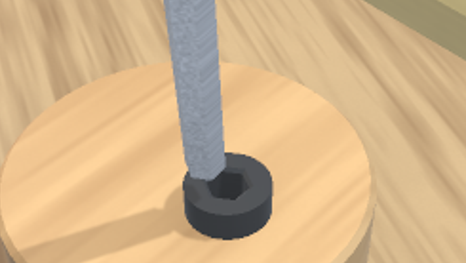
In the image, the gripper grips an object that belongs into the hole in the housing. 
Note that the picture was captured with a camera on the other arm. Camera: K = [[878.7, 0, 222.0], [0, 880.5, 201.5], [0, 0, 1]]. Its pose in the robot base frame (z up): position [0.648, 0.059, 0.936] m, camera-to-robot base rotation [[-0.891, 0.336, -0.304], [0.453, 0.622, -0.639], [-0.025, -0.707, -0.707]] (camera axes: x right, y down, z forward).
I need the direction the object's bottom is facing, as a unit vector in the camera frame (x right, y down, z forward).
[0.04, 0.51, 0.86]

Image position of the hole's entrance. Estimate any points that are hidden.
(227, 182)

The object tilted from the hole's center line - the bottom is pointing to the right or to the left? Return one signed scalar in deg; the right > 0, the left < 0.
+1

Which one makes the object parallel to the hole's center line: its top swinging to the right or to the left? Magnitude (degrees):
1° right

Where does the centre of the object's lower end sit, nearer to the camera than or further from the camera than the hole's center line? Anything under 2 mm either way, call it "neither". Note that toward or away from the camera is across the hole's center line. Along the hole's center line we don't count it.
nearer

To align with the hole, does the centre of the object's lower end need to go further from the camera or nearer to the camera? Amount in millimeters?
2.8 mm further

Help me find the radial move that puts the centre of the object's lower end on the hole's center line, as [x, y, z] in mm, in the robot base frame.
[-4.8, -0.8, 0.0]

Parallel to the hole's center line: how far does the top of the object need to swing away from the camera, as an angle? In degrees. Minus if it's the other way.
+14

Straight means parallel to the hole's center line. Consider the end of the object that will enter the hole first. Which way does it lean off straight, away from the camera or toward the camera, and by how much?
Away from the camera, 14°

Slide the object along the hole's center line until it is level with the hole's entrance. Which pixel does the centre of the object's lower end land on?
(206, 193)

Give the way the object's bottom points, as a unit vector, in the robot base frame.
[-0.12, -0.21, -0.97]

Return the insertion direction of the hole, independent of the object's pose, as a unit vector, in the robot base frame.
[0.00, 0.00, -1.00]

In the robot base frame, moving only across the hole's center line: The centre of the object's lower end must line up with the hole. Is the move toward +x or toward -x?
-x

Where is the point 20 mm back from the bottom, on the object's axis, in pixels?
(198, 96)

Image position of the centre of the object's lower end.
(205, 165)
